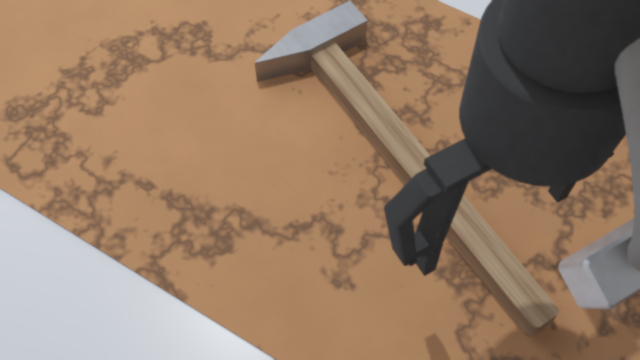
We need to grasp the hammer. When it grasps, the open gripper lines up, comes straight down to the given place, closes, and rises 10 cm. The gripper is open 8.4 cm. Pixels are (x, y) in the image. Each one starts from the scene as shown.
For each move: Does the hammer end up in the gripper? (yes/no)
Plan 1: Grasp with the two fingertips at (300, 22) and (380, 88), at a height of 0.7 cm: yes
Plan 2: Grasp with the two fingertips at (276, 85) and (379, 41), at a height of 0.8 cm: yes
